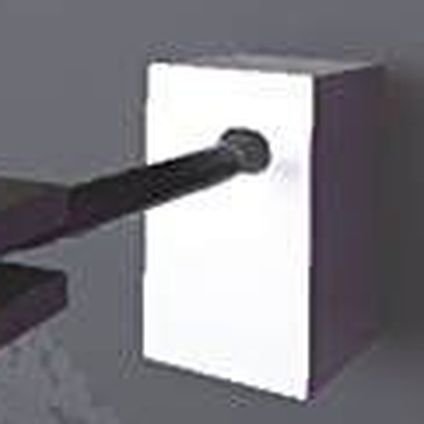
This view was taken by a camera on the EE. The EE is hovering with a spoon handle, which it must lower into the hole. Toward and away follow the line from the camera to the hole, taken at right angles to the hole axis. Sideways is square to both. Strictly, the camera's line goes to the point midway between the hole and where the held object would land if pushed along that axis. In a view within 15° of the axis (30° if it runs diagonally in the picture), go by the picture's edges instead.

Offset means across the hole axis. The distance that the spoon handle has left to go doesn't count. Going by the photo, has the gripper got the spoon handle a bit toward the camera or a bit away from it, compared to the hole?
A bit toward the camera, 2.7 mm.

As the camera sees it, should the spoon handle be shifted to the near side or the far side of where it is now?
the far side

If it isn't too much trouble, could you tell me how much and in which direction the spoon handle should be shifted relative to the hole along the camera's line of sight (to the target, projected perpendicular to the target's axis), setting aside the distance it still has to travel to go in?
2.7 mm away from the camera

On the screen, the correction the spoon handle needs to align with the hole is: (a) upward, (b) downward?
(a) upward

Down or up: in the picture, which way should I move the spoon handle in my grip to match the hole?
up

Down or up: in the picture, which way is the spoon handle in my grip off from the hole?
down

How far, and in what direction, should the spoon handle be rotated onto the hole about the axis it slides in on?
26 degrees clockwise

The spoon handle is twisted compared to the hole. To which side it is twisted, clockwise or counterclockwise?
Counterclockwise

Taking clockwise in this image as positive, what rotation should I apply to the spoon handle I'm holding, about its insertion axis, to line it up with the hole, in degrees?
+26°

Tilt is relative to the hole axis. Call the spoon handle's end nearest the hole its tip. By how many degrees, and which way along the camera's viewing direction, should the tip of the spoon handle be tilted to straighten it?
11° away from the camera

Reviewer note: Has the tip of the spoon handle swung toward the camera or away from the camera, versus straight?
The tip has swung 11° toward the camera.
